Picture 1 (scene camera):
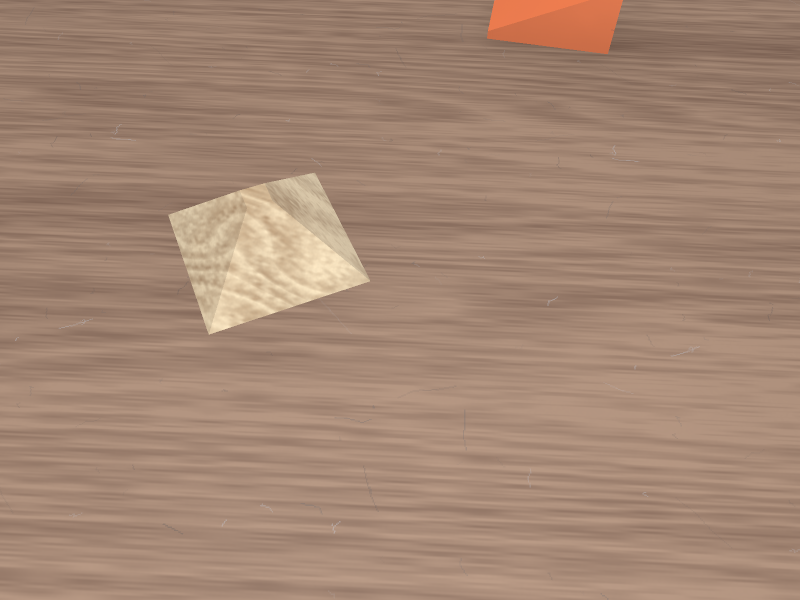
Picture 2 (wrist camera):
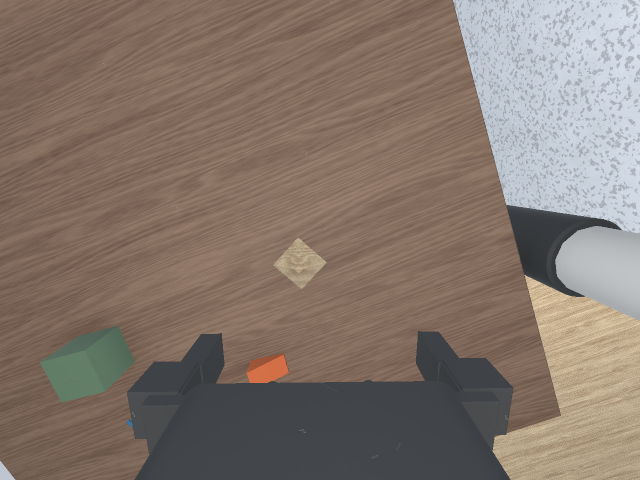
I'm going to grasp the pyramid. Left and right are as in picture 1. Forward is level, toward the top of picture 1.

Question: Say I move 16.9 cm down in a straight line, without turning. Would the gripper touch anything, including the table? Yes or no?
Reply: No
